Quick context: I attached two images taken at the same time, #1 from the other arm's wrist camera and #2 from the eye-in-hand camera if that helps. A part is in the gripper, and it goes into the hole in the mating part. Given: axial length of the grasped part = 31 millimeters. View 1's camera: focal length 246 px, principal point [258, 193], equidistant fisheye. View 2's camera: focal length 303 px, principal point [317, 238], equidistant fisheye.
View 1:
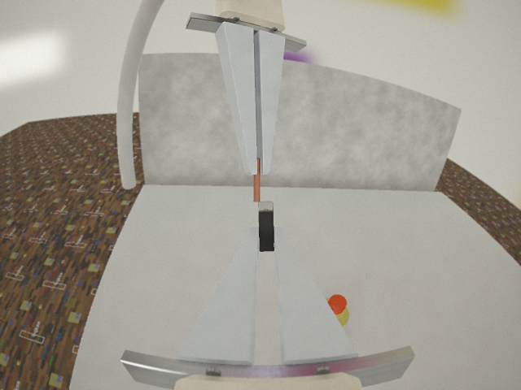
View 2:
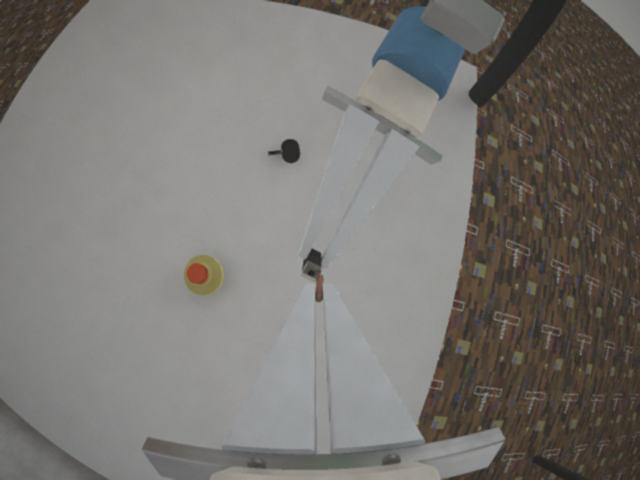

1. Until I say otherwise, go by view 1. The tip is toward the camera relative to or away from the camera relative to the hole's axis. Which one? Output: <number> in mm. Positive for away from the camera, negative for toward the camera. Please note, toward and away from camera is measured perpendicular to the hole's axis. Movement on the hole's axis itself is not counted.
-0.7

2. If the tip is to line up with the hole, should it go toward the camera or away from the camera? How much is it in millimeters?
away, 0.7 mm

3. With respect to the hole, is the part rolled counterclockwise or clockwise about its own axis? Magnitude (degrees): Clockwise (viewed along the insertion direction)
Unclear from this view: somewhere between 1° counterclockwise and 36° counterclockwise. I'd look again from closer, or from another side.

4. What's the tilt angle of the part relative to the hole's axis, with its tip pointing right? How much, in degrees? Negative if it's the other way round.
-2
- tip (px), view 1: [256, 201]
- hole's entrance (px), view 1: [265, 201]
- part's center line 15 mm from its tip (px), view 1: [256, 180]
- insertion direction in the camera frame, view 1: [0.03, 1.00, 0.04]
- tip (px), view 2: [320, 277]
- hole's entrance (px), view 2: [311, 273]
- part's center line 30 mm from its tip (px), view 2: [318, 298]
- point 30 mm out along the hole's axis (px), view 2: [309, 295]
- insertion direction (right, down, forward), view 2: [0.01, -0.29, 0.96]
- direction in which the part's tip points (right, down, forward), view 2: [0.04, -0.27, 0.96]
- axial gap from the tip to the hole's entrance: 0.2 mm
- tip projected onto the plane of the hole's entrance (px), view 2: [320, 277]
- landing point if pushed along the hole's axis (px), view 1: [256, 202]

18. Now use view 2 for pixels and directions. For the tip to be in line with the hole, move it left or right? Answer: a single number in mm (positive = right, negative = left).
-6.0

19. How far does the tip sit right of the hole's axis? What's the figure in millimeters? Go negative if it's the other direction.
+6.0

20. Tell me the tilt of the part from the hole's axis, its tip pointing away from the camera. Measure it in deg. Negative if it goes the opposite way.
+1
